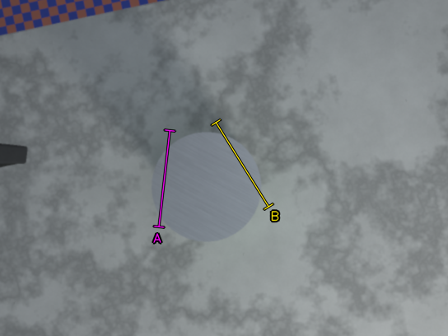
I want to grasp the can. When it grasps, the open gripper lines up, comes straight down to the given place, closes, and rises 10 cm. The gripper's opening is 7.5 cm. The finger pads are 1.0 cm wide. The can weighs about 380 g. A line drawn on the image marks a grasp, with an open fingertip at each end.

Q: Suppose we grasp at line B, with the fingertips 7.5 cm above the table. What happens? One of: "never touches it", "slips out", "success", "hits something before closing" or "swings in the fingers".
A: slips out
